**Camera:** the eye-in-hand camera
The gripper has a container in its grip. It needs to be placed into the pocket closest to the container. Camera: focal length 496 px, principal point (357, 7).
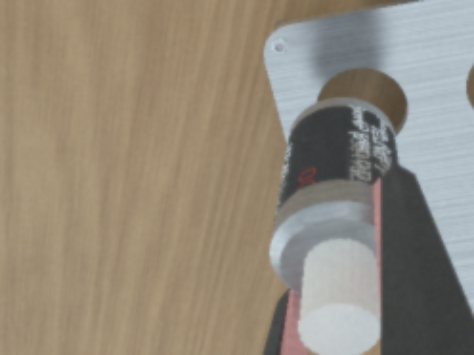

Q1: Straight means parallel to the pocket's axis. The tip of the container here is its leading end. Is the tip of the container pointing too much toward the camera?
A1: Yes

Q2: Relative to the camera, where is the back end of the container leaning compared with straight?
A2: Away from the camera

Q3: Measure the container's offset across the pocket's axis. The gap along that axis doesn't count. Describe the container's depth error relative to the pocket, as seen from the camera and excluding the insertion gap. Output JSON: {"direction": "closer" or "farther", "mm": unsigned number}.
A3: {"direction": "closer", "mm": 5.0}

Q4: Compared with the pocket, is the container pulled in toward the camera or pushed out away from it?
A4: Pulled in

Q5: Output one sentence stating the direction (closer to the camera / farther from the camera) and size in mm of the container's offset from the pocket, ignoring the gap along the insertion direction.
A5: The container is 5.0 mm closer to the camera.

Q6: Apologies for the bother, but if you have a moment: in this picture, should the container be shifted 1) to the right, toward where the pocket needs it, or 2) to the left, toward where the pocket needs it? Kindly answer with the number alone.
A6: 1

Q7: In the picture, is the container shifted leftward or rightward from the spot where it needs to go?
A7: It's shifted leftward.

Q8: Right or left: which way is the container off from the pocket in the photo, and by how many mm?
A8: Left, 5.1 mm

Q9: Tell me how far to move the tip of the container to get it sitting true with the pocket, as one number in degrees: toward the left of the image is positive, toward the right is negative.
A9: -2°
